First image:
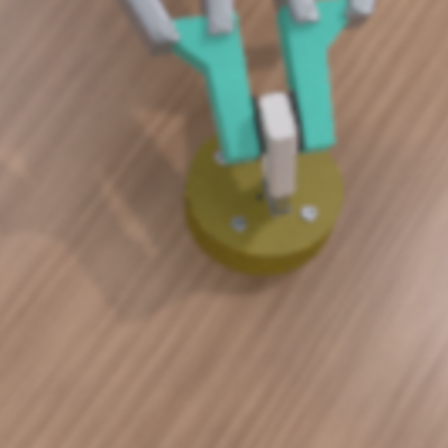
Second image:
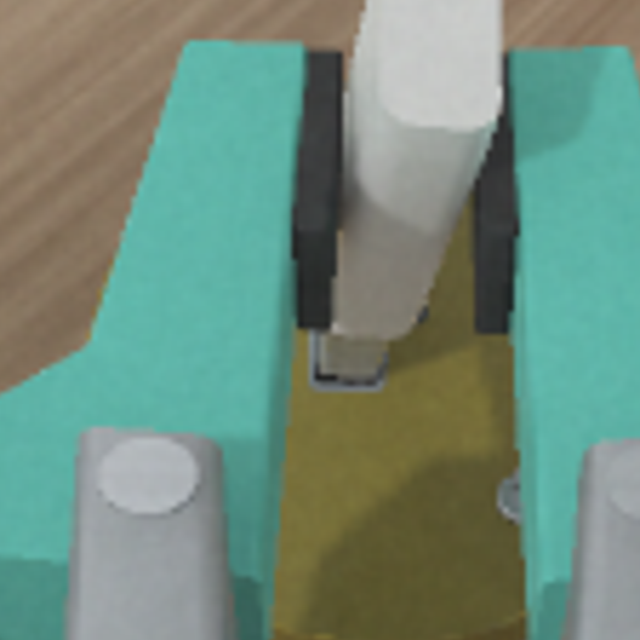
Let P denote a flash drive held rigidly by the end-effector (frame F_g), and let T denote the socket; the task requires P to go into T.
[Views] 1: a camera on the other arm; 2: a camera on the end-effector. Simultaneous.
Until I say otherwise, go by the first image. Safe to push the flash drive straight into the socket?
Not yet. Tilt the flash drive's top 7° right and 4° away from the camera, pivoting on its tip. Then push it straight in.
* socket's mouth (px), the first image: (277, 194)
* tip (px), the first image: (277, 194)
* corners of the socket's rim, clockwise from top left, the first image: (264, 178), (280, 176), (289, 211), (273, 213)
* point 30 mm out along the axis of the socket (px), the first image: (292, 140)
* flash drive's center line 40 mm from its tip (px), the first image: (278, 125)
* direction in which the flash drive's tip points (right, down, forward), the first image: [0.16, 0.40, 0.90]
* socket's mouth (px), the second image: (349, 312)
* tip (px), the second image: (349, 308)
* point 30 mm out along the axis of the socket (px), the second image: (338, 145)
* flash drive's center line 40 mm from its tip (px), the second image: (428, 60)
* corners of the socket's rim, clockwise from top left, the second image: (321, 242), (381, 243), (378, 385), (315, 384)
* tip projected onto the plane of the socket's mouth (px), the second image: (349, 310)
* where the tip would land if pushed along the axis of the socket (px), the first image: (277, 195)
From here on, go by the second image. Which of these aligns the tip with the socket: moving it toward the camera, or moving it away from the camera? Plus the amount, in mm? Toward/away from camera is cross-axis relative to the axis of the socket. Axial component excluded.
toward, 0.2 mm
